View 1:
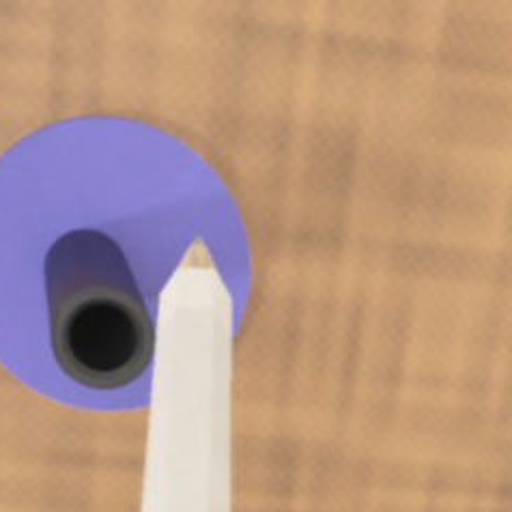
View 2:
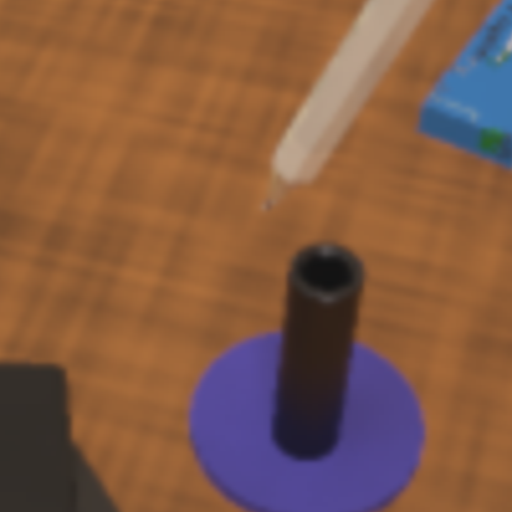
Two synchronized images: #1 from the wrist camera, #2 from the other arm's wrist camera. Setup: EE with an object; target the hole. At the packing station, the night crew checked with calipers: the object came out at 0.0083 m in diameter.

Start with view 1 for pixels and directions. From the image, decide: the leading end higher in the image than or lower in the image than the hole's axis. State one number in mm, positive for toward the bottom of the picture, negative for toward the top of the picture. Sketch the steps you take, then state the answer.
Leading end at (198, 239), hole at (103, 339)
Gap along the axis ≈ 0.3 mm
Pushed straight in, it lands at (198, 239)
Its miss has a component of 96.0 px toward the top of the picture
Scale that way ≈ 8.02 px/mm
Offset = 96.0 / 8.02 = 12.0 mm
Final answer: -12.0
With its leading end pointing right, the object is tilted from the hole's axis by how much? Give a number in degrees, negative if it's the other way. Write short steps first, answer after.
Leading end at (198, 239)
50 mm back along its center line: (187, 471)
If it were straight, that would be at (262, 325)
The difference has a component of 76.6 px left
At about 10.38 px/mm, that's 76.6 / 10.38 = 7.4 mm
Its rear end leans asin(7.4 / 50) = 9° that way, so its leading end points right
Final answer: 9
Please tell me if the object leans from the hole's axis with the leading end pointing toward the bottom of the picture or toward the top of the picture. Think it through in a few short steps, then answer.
Leading end at (198, 239)
50 mm back along its center line: (187, 471)
If it were straight, that would be at (262, 325)
The difference has a component of 149.8 px toward the bottom of the picture
At about 10.22 px/mm, that's 149.8 / 10.22 = 14.7 mm
Its rear end leans asin(14.7 / 50) = 17° that way, so its leading end points toward the top of the picture
Final answer: up
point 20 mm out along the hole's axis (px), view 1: (113, 378)
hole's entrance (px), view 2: (326, 269)
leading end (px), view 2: (266, 207)
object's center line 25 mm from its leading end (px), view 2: (316, 130)
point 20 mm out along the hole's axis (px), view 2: (337, 188)
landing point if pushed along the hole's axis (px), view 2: (266, 208)
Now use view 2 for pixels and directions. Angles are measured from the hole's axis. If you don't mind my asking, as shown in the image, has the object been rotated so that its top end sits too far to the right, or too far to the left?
Its top end sits 17° too far to the right.
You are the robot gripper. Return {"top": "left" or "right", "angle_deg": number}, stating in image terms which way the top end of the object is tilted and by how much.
{"top": "right", "angle_deg": 17}
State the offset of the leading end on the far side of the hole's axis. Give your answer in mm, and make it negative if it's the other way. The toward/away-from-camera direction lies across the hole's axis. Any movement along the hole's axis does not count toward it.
12.9
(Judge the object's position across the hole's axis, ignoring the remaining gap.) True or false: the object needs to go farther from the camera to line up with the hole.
False
